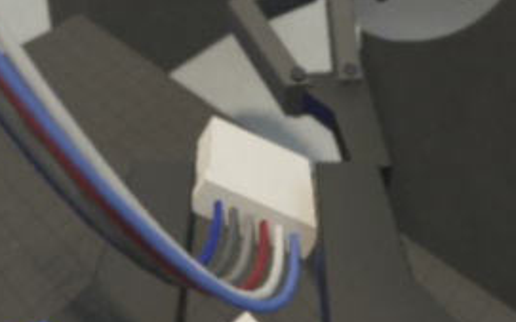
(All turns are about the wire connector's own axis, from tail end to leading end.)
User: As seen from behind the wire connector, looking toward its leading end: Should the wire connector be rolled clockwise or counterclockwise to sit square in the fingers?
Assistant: Counterclockwise
